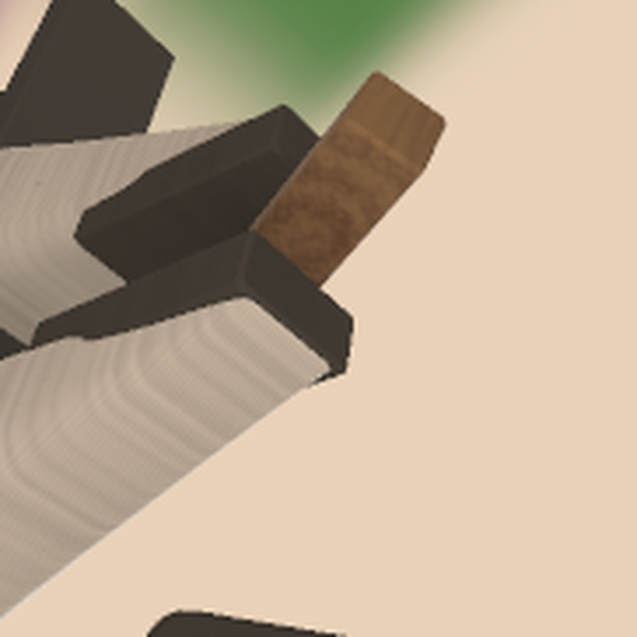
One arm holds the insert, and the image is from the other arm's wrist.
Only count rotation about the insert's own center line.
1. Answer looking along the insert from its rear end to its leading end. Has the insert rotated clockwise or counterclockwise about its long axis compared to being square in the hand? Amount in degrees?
15 deg counterclockwise
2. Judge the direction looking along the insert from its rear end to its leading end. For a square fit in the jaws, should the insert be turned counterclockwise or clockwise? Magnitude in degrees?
15 deg clockwise
